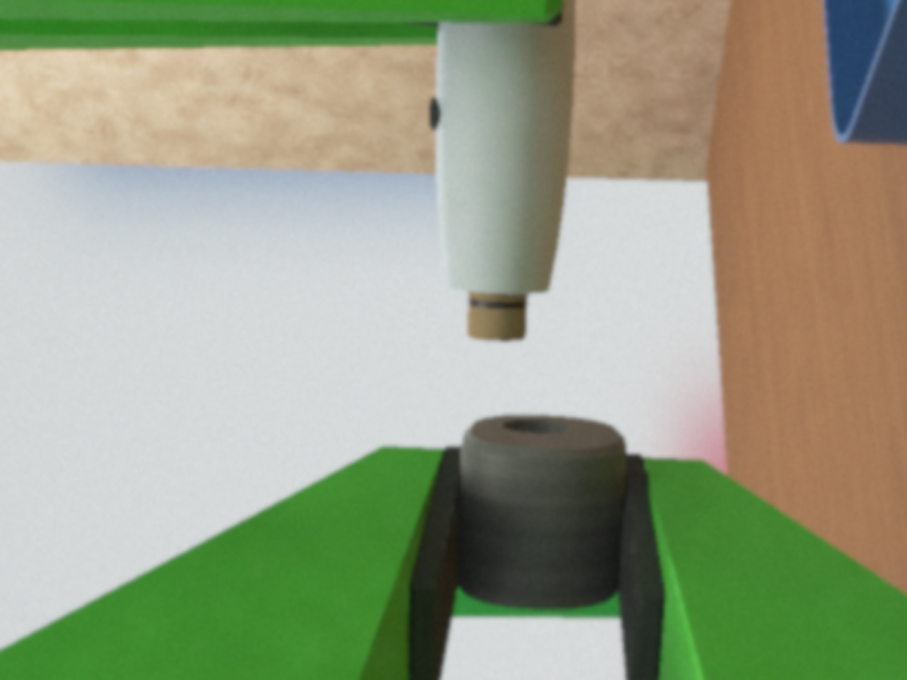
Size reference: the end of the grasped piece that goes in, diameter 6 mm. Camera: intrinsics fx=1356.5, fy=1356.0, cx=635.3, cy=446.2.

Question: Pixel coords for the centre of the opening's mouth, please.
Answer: (535, 426)
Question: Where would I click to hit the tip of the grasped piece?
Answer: (496, 337)
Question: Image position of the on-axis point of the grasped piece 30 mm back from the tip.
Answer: (507, 28)
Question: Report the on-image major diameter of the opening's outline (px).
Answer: 66 px
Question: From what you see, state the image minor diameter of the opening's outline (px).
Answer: 13 px
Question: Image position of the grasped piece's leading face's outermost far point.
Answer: (497, 333)
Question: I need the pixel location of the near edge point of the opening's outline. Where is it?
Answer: (535, 433)
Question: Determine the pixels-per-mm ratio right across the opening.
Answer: 9.7
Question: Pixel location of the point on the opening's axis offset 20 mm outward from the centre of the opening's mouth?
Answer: (543, 231)
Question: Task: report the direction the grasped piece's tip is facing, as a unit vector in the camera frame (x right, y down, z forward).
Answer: [-0.06, 0.98, 0.21]
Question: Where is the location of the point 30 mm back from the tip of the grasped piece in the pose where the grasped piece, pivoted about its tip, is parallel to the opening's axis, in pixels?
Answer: (507, 28)
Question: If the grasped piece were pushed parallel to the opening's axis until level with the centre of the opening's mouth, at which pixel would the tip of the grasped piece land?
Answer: (493, 427)
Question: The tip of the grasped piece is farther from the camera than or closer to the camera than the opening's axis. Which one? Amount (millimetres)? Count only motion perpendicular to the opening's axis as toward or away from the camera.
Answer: Closer, 1.3 mm
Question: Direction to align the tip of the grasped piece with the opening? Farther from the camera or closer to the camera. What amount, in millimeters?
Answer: Farther, 1.3 mm
